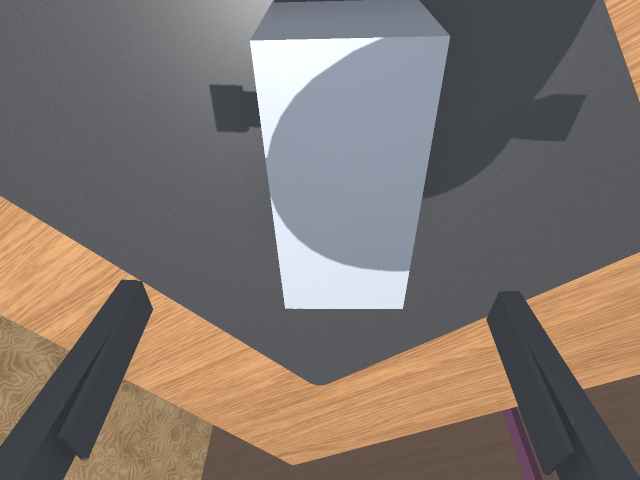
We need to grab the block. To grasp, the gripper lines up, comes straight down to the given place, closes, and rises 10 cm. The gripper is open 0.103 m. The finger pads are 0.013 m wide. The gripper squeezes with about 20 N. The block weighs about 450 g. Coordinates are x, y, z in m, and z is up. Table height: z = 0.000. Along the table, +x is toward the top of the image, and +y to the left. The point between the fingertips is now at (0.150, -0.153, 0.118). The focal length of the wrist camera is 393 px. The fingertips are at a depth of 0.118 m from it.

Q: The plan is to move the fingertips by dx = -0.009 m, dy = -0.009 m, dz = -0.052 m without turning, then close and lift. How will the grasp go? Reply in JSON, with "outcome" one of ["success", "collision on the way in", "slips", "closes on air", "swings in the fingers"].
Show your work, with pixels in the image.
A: Open fingertips: (219, 213) and (468, 220)
Their height above the table: 0.066 m
Way in: clear.
Between the pads: nothing. They close 0.005 m short of it.
Answer: {"outcome": "closes on air"}

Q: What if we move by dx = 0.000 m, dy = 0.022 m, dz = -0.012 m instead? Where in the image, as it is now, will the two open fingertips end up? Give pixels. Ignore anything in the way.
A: (95, 265) and (412, 274)

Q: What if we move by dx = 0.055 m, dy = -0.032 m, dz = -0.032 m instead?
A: (248, 69) and (634, 79)
